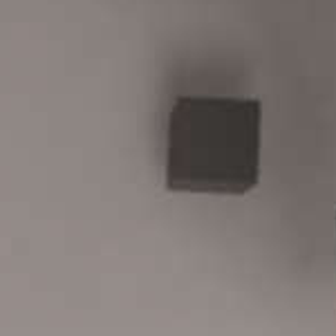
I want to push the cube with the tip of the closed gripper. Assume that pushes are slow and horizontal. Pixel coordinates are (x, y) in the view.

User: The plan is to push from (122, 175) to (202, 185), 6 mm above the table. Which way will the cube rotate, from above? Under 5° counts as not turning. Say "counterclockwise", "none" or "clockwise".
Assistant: counterclockwise
